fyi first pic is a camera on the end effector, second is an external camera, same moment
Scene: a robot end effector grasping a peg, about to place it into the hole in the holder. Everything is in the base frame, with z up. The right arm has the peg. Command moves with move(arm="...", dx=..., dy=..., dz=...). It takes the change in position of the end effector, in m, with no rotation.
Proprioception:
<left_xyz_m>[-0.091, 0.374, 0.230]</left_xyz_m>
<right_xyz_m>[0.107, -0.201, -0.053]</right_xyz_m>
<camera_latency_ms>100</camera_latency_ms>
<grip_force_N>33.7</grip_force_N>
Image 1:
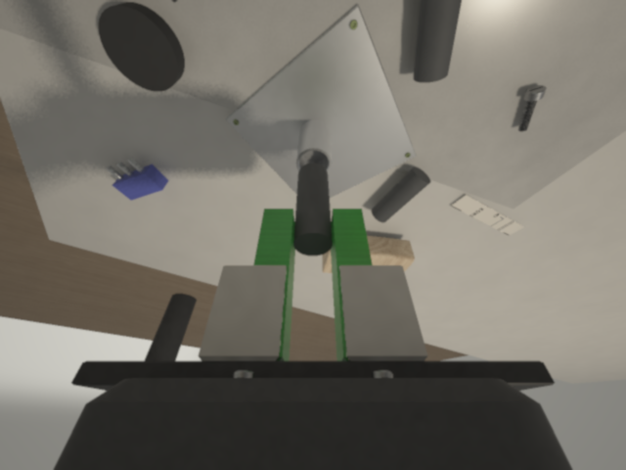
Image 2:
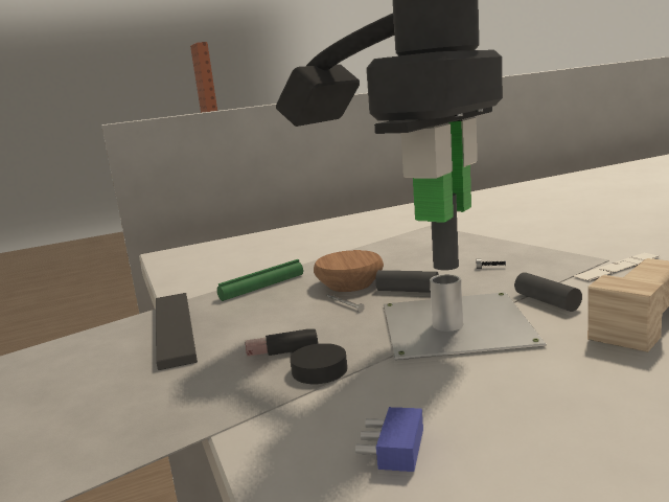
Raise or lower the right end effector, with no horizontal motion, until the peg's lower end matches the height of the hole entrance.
move(arm="right", dx=0.000, dy=0.000, dz=-0.010)
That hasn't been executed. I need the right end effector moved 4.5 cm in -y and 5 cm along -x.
move(arm="right", dx=-0.050, dy=-0.045, dz=0.000)
